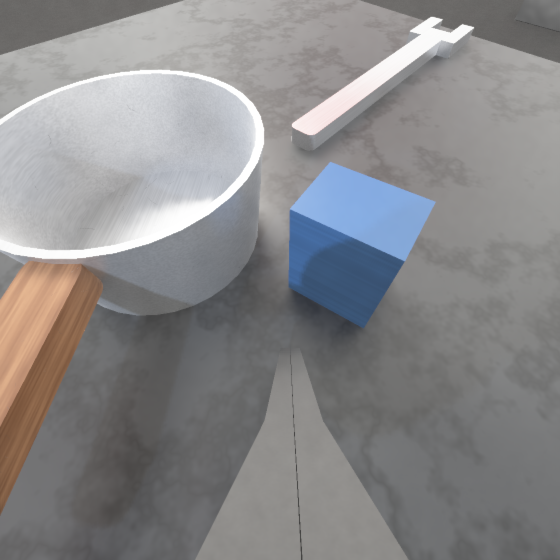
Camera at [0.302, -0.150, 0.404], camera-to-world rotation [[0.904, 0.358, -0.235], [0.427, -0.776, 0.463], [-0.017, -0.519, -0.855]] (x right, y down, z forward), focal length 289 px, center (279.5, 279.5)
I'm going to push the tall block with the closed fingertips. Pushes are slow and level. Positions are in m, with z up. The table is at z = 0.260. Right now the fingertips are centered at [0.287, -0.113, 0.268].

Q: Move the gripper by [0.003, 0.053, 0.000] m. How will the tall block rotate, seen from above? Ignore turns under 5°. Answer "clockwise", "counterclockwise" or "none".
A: clockwise

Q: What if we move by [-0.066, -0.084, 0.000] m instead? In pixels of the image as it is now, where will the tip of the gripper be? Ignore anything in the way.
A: [50, 477]
